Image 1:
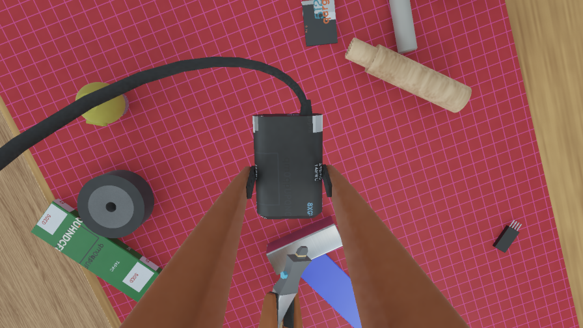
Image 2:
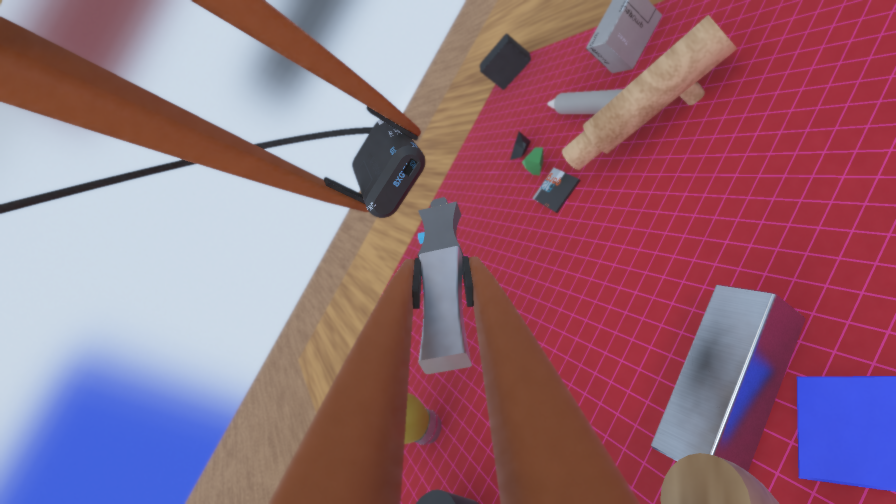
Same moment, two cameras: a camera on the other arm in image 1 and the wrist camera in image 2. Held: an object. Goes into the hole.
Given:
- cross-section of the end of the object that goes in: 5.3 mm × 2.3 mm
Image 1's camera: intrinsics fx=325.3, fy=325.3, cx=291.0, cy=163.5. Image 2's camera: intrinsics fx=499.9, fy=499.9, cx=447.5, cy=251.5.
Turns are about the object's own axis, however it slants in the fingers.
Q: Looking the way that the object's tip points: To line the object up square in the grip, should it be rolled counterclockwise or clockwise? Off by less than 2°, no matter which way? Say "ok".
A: clockwise

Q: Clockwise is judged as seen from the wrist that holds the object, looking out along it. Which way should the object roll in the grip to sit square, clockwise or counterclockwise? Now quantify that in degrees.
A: clockwise, 14.5°

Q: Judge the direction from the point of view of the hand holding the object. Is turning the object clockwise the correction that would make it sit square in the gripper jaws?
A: yes

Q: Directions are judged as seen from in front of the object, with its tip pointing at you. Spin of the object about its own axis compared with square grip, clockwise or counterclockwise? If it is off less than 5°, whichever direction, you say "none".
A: clockwise
